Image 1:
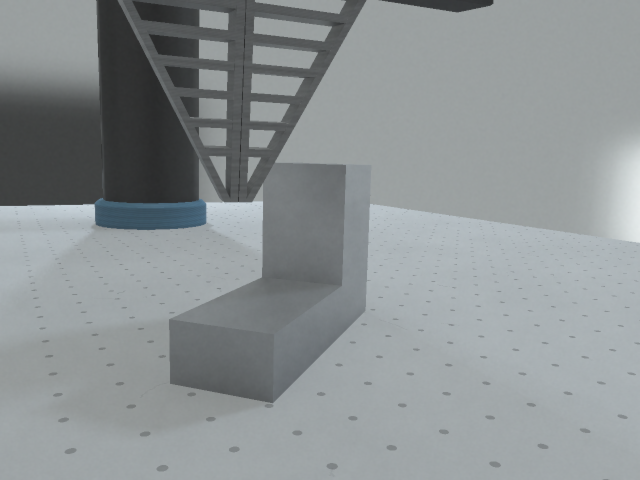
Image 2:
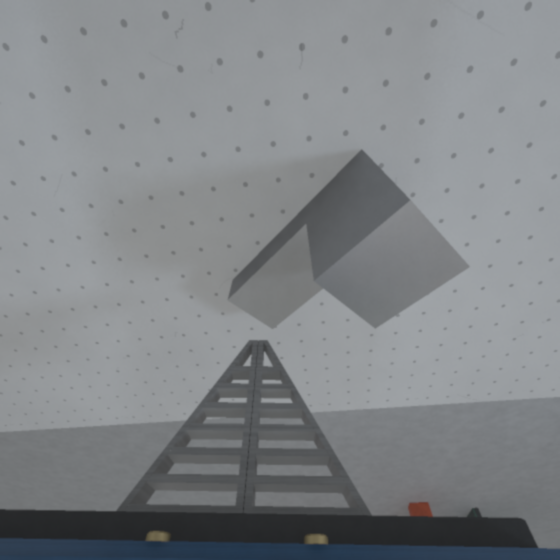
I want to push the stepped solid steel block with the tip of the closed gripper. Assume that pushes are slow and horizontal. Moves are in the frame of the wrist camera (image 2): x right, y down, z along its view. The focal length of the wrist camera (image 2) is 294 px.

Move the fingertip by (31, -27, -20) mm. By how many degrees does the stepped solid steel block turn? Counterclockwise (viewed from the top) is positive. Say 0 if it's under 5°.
0

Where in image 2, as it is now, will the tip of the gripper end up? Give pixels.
(348, 274)
